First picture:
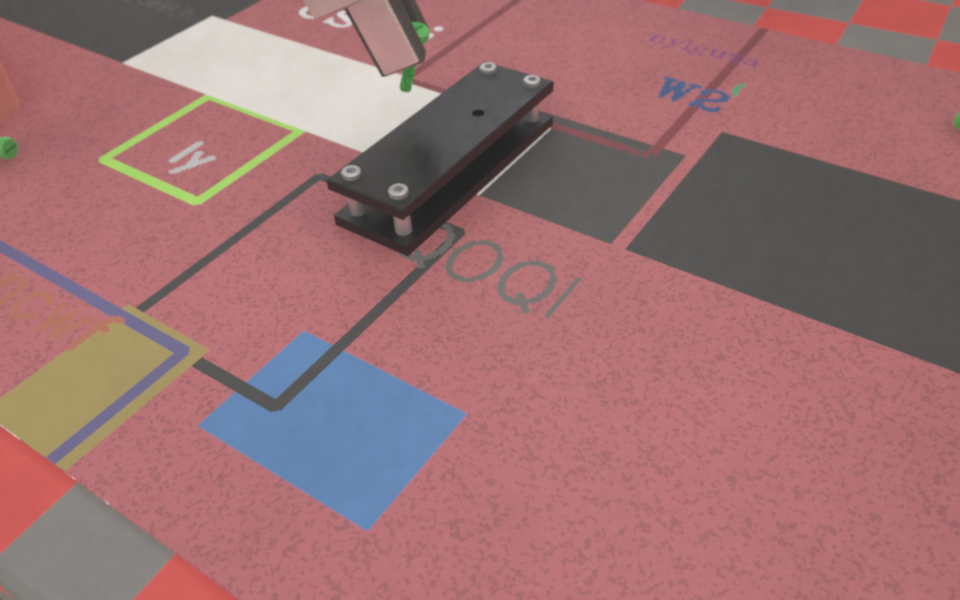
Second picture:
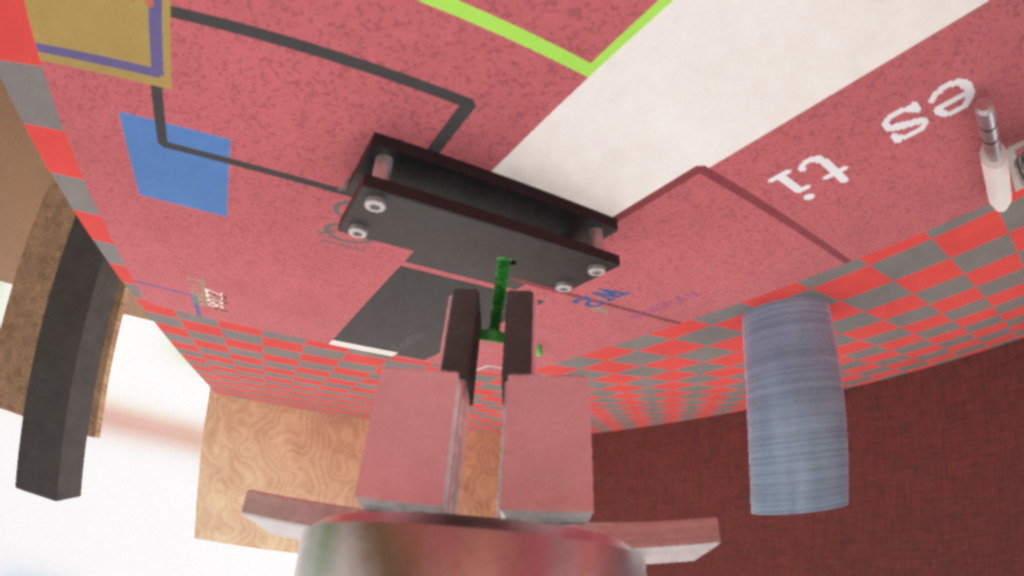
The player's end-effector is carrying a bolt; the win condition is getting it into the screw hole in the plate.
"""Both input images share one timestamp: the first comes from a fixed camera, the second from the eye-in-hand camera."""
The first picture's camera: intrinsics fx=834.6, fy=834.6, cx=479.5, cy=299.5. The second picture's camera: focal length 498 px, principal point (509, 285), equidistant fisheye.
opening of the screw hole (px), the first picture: (478, 112)
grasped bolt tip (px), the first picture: (405, 89)
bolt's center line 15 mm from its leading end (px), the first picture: (413, 50)
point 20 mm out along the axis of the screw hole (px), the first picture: (475, 57)
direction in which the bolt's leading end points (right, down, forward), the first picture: [-0.23, 0.62, 0.75]
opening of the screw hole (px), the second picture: (509, 262)
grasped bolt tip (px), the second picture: (504, 258)
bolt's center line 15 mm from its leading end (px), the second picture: (496, 313)
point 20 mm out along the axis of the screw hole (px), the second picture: (507, 321)
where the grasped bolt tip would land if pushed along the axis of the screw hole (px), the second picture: (506, 228)
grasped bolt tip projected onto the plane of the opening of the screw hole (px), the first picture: (408, 114)
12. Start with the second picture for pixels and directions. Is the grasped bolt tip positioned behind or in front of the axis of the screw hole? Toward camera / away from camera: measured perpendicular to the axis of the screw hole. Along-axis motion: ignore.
in front
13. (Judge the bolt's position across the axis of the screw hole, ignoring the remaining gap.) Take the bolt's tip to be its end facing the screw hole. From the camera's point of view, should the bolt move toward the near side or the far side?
Toward the far side.
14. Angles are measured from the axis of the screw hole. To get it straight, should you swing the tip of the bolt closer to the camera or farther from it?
farther
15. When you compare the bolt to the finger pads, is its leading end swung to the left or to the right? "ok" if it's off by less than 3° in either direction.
right
